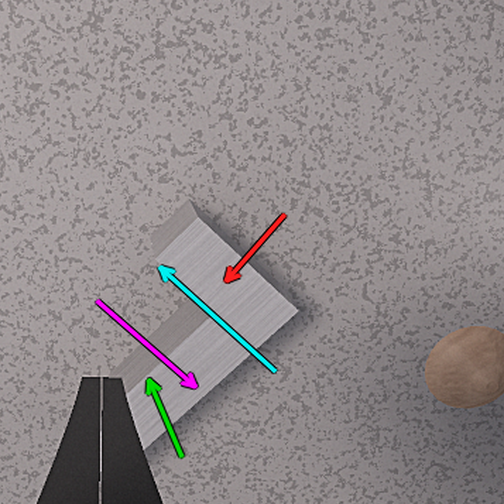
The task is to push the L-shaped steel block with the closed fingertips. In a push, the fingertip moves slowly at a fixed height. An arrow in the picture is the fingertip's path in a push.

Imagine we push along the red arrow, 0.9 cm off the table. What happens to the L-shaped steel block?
It slides along with almost no turn.
